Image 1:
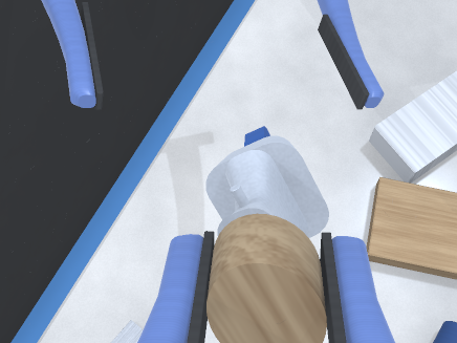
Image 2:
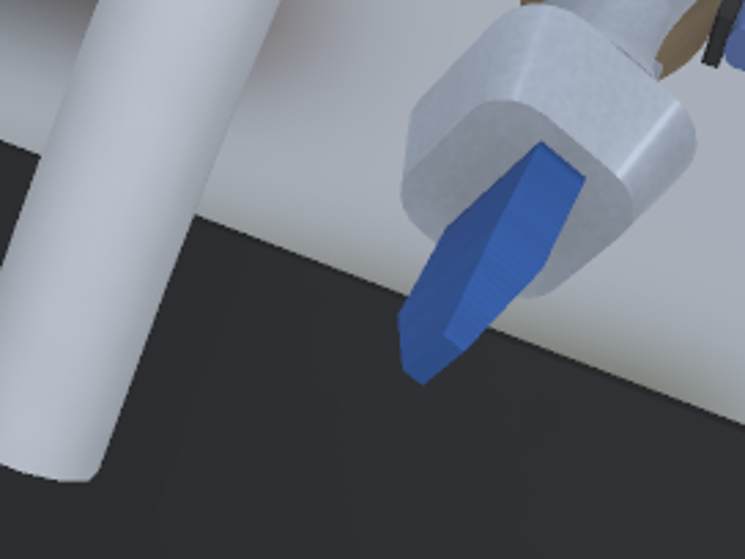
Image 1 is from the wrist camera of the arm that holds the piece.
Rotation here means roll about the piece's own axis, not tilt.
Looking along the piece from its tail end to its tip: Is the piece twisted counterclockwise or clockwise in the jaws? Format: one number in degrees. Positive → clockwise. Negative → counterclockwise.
-27

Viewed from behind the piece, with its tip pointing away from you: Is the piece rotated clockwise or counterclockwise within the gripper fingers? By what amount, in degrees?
27° counterclockwise

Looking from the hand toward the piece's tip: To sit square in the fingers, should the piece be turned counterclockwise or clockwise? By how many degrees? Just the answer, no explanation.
27° clockwise

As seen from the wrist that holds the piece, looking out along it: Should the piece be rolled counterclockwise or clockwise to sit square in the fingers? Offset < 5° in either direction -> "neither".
clockwise
